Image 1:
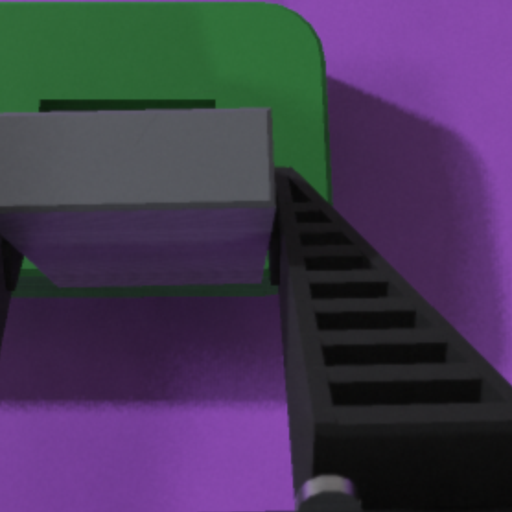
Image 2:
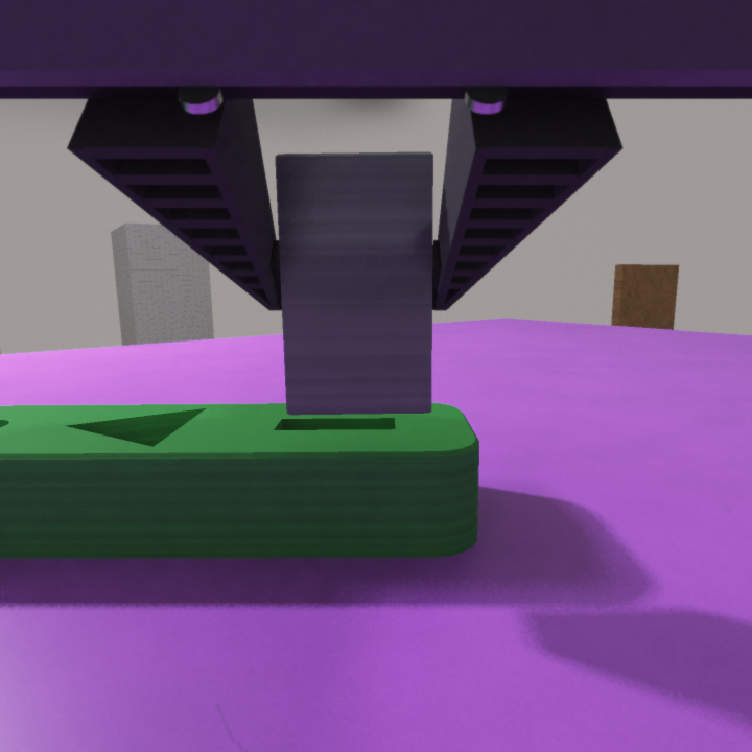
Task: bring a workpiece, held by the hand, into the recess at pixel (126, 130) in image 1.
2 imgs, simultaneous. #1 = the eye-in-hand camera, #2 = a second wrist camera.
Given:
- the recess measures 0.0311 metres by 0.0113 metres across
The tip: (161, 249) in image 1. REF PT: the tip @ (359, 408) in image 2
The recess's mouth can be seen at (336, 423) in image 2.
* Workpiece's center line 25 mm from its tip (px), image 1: (148, 214)
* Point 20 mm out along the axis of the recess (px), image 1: (113, 92)
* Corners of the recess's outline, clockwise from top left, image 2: (281, 418), (394, 417), (395, 429), (273, 430)
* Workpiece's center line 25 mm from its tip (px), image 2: (357, 293)
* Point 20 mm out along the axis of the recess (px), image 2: (334, 348)
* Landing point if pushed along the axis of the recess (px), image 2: (360, 449)
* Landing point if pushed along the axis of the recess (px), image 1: (164, 260)

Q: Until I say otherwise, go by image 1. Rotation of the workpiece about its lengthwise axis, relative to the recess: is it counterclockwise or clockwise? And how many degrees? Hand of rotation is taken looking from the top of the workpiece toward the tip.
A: 1 degree counterclockwise

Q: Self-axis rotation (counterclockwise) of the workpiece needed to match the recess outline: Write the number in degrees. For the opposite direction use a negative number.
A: -1

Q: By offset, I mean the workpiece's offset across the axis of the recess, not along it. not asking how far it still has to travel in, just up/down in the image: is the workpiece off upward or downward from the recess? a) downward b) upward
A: a
